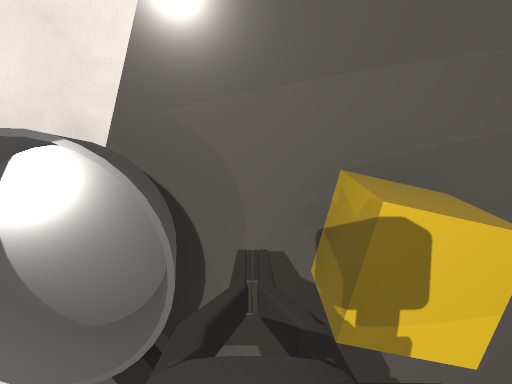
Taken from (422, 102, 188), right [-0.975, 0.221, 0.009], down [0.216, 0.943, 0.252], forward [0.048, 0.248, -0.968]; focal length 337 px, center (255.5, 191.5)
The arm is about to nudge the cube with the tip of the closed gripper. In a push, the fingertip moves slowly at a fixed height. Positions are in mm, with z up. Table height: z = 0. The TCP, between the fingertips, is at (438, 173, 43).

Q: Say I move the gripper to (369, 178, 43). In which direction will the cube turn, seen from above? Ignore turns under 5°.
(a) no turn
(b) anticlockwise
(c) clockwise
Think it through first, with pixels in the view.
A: The push goes from (252, 263) to (400, 243).
In the view, it goes mostly right.
The center of mass is at (400, 257). Projected to the push's height, it's at (410, 267).
The push's line passes above the center of mass.
Pushing right, above the center of mass, turns it clockwise.
Answer: c
